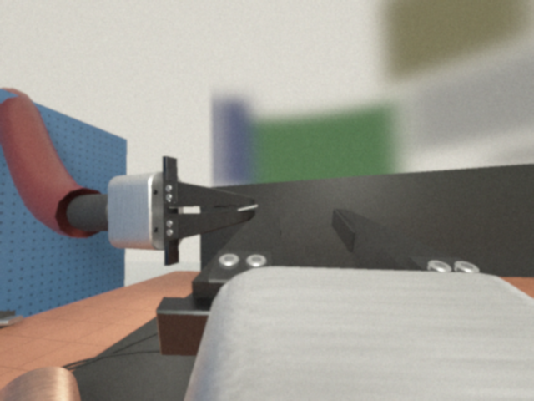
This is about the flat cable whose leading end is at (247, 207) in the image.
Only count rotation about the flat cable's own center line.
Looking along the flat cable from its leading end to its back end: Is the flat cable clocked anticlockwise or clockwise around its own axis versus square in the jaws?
anticlockwise
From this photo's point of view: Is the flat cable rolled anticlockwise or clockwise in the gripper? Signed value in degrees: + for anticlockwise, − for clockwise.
12
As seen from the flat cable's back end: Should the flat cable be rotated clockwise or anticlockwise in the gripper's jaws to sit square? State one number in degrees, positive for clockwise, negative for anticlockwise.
-12
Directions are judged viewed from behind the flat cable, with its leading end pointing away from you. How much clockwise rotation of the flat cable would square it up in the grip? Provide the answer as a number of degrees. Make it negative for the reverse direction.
-12
